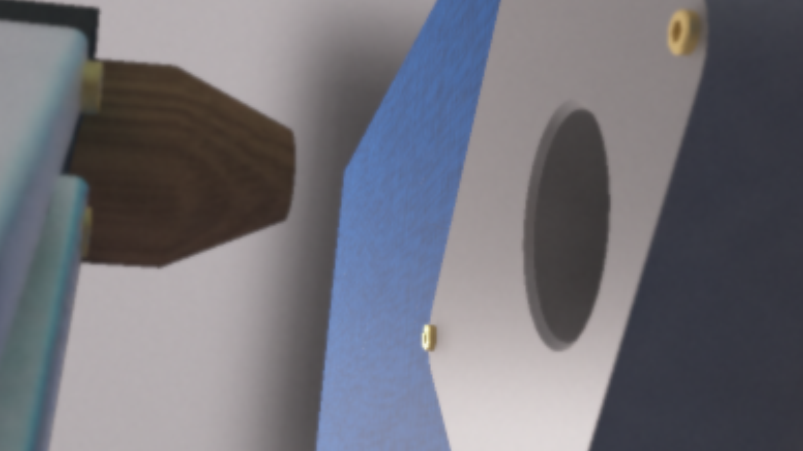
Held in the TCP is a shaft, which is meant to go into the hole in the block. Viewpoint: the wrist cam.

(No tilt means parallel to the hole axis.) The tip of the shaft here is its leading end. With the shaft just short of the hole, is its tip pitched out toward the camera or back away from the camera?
Back away from the camera

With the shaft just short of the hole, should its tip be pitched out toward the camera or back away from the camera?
Out toward the camera

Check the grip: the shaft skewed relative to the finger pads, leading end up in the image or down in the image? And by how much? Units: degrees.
Down, 1 degree

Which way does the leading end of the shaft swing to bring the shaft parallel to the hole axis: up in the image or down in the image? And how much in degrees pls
Down, 1 degree

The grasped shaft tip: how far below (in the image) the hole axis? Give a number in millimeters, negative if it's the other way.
-3.1

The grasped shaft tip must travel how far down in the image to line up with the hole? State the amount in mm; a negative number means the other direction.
3.1

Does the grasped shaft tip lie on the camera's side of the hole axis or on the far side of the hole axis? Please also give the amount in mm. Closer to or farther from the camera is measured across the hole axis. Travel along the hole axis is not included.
Camera's side, 4.0 mm

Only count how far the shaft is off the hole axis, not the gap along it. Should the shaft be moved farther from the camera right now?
Yes

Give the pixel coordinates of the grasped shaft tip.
[286, 175]

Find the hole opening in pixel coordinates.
[562, 223]

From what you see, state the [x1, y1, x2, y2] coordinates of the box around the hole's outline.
[525, 108, 606, 342]

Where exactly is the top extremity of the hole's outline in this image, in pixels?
[571, 108]

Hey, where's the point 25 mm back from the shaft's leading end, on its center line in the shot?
[102, 161]

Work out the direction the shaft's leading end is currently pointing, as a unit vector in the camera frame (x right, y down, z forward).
[0.99, 0.08, 0.15]

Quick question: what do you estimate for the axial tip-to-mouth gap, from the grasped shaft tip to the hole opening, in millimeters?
40.1 mm

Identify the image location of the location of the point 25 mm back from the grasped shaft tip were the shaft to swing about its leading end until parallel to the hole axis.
[102, 157]

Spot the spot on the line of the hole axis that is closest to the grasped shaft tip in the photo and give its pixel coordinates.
[281, 197]

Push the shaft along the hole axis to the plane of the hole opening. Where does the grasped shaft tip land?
[573, 202]

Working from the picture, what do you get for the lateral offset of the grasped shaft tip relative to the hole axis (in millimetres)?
5.0 mm

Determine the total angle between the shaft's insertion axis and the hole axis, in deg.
4 degrees
